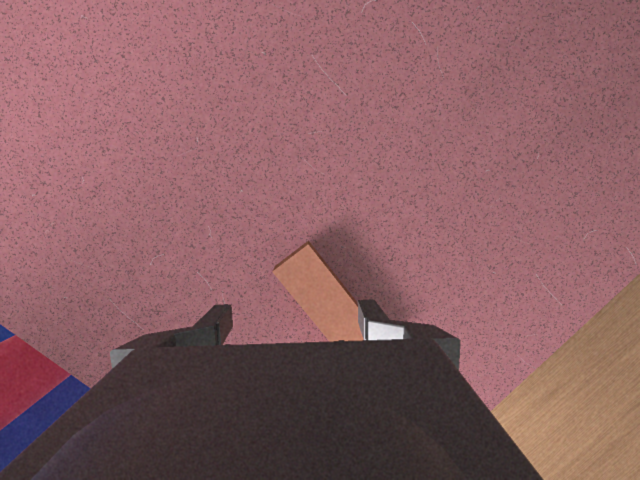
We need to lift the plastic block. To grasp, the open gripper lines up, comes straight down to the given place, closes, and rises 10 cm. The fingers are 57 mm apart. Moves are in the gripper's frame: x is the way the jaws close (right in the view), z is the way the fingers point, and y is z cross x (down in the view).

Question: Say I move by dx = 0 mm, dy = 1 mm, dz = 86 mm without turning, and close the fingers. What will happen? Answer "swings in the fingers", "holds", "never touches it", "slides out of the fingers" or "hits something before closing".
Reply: holds
